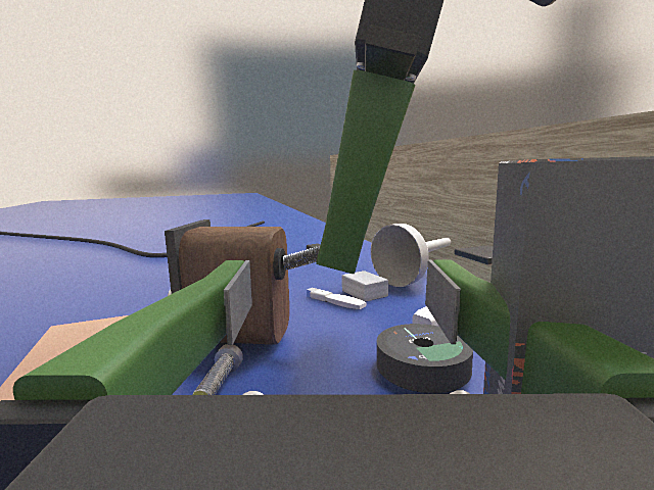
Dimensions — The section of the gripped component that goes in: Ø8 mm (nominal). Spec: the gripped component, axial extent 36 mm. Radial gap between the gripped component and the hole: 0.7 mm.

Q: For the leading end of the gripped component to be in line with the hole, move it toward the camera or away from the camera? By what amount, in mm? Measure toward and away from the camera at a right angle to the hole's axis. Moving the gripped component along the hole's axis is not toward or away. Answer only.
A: toward, 1.6 mm
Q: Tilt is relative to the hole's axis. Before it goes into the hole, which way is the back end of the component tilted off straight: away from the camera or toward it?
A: The back end is tilted 8° toward the camera.
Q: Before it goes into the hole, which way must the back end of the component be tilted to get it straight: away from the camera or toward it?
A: The back end must be tilted 8° away from the camera.
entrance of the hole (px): (282, 263)
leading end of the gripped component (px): (285, 263)
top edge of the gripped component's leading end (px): (284, 256)
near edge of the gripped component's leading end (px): (282, 263)
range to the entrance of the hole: 19.8 cm
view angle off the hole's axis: 75°
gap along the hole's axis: 1.2 mm
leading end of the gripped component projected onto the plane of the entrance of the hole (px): (283, 263)
